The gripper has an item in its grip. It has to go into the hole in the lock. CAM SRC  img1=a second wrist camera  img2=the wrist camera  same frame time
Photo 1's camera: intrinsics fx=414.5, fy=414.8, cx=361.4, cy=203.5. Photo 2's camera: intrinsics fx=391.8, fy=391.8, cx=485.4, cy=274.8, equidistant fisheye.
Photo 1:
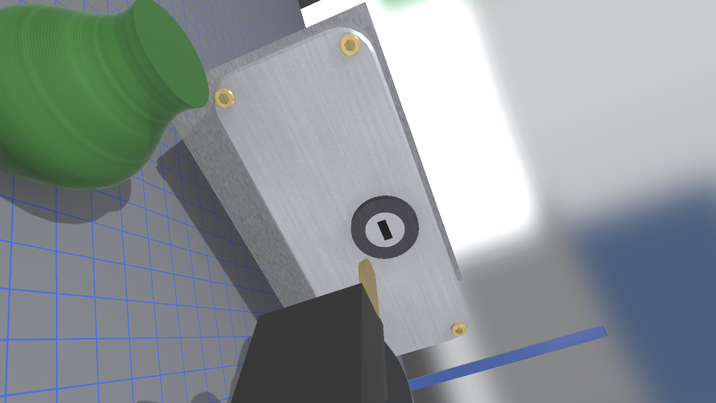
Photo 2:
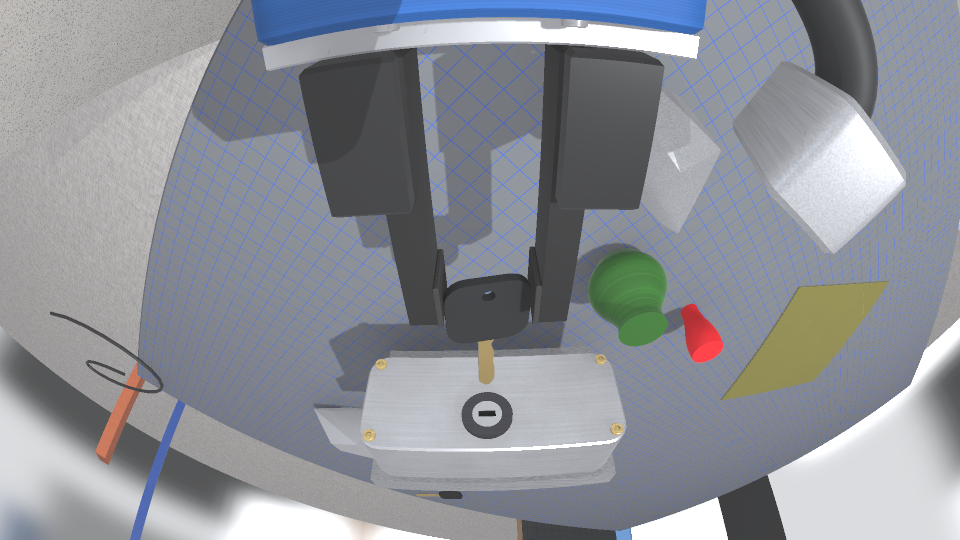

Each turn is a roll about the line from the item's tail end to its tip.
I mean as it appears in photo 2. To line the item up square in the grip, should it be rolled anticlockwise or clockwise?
Clockwise
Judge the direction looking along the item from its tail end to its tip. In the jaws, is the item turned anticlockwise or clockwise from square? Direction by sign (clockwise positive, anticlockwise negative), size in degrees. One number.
-11
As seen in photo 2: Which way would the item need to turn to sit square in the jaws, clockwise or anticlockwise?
Clockwise
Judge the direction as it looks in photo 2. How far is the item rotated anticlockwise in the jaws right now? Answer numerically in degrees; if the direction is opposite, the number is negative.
+11
